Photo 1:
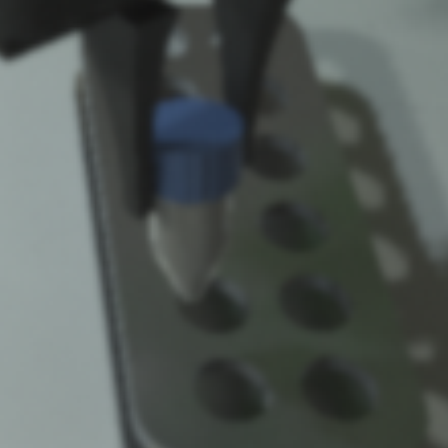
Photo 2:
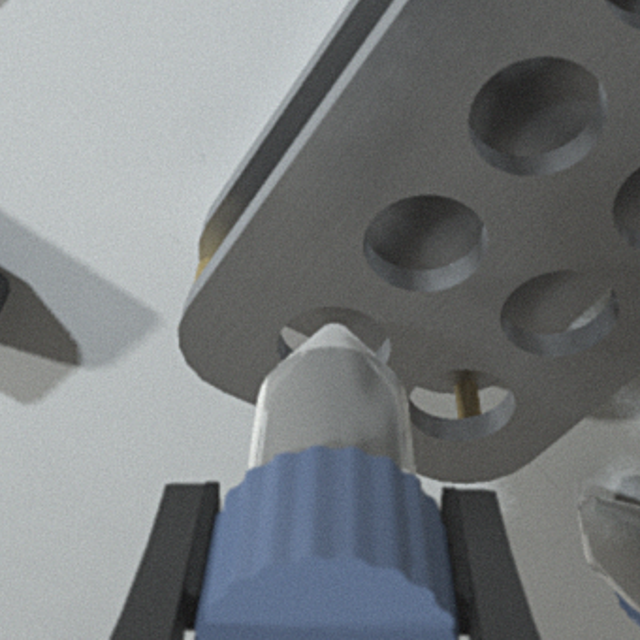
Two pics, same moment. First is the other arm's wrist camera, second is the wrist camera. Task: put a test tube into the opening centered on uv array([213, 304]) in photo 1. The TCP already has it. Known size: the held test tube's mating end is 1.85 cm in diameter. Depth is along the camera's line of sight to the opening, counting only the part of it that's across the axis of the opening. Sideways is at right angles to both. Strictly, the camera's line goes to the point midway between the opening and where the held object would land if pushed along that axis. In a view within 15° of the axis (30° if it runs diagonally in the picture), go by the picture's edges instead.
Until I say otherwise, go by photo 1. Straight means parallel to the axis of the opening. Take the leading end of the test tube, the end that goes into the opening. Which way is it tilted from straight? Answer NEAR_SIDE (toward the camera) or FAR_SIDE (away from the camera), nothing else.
NEAR_SIDE

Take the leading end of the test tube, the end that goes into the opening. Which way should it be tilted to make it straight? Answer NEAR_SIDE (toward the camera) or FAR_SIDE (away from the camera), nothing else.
FAR_SIDE

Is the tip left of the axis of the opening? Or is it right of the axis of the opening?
left

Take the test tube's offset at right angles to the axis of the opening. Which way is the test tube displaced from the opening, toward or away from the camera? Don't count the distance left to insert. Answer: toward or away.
toward

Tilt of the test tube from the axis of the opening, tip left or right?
right
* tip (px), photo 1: [190, 295]
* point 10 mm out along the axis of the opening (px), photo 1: [219, 280]
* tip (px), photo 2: [334, 337]
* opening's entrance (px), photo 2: [425, 245]
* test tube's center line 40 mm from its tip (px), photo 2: [329, 556]
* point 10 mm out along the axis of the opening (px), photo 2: [429, 289]
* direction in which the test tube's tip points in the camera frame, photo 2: [0.00, -0.40, 0.91]
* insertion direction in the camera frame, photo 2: [0.02, -0.60, 0.80]
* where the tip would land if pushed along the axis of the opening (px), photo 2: [337, 259]
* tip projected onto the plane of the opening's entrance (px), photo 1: [181, 335]

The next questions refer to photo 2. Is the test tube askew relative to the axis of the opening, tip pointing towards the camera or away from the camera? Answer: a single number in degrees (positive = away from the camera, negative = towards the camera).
+13
